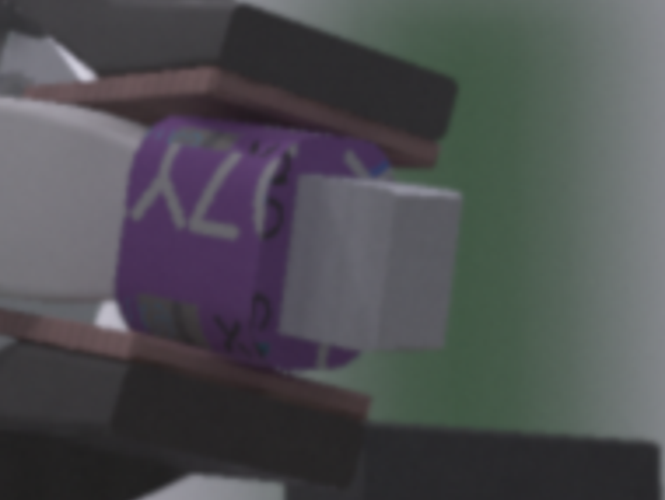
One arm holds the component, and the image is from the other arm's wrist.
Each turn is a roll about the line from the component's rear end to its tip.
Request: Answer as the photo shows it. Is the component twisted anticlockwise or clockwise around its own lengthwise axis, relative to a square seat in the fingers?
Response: anticlockwise
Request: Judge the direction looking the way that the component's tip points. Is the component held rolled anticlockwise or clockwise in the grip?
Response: clockwise
